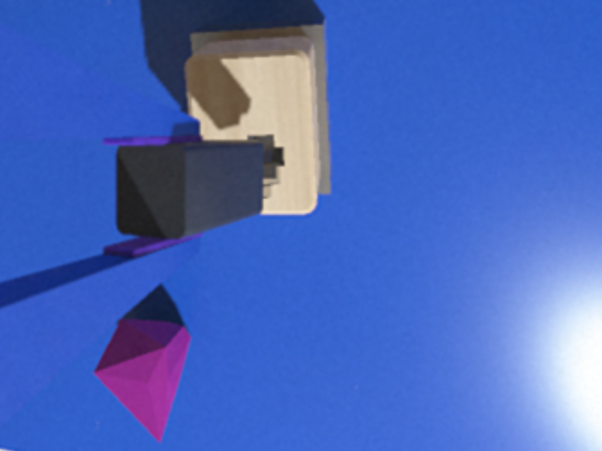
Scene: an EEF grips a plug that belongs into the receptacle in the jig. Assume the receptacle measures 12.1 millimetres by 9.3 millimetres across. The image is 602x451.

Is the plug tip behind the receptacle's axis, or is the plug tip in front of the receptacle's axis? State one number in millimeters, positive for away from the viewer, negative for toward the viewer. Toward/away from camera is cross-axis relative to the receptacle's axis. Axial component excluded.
-1
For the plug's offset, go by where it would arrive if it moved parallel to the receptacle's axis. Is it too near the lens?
Yes
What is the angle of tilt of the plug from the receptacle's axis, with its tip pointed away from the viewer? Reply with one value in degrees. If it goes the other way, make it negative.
+10
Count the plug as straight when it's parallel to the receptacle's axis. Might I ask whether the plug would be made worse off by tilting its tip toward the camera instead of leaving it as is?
No
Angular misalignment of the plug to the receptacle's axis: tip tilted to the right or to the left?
right
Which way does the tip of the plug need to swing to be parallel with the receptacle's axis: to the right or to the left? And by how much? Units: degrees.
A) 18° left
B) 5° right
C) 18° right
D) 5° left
A
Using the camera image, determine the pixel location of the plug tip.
(258, 172)
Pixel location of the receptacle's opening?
(262, 157)
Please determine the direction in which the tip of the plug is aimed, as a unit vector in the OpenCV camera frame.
[0.46, 0.00, 0.89]
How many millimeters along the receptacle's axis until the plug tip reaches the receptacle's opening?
13 mm
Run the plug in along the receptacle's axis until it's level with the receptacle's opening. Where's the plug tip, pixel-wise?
(265, 154)
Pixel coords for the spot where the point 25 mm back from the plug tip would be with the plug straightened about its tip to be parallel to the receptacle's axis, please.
(242, 212)
